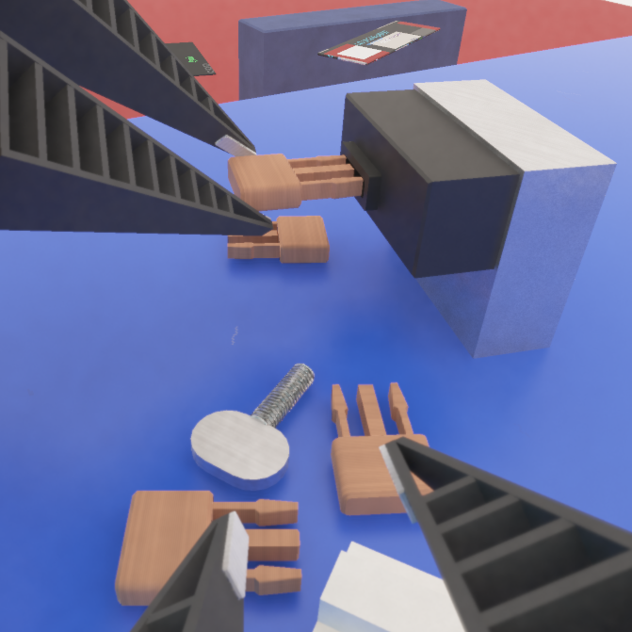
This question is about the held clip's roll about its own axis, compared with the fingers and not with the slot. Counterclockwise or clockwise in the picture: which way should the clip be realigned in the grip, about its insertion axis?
clockwise
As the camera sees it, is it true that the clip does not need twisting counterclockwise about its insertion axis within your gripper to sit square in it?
Yes
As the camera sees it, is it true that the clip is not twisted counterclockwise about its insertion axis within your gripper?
No
